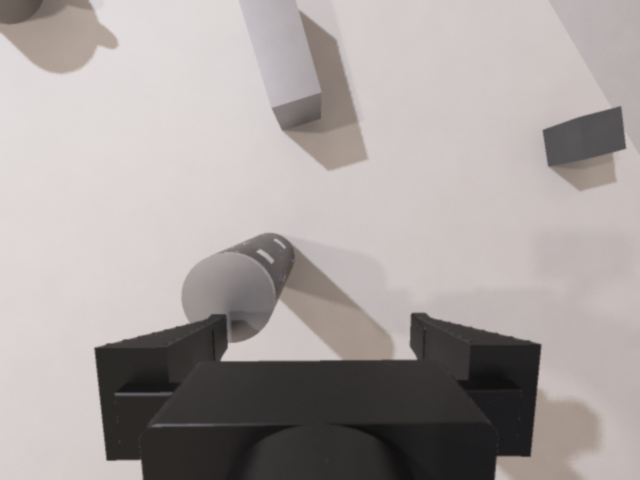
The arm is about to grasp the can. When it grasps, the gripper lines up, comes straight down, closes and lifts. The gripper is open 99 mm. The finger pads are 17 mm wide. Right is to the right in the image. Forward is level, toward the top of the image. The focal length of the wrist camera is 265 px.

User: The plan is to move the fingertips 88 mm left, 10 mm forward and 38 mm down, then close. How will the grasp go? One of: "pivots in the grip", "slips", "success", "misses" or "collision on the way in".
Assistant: collision on the way in

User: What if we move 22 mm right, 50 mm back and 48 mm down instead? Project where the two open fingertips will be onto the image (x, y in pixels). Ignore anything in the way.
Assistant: [282, 365] and [414, 364]

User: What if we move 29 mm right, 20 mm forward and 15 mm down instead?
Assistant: [283, 287] and [451, 286]

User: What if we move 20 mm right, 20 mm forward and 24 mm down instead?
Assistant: [272, 283] and [430, 282]

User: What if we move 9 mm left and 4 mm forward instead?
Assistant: [211, 324] and [394, 322]
